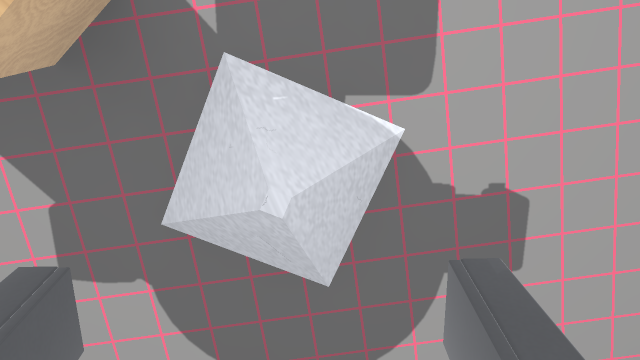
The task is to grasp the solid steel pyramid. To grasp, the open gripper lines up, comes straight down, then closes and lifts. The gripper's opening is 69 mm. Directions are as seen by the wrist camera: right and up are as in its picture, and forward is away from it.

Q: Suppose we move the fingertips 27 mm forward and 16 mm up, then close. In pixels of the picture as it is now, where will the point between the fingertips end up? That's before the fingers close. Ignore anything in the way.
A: [276, 210]

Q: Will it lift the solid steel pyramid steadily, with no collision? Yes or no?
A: No

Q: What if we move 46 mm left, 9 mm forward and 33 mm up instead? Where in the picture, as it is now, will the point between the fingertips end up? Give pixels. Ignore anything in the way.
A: [41, 136]

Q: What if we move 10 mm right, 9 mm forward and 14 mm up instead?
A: [317, 226]

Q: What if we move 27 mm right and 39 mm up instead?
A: [408, 100]
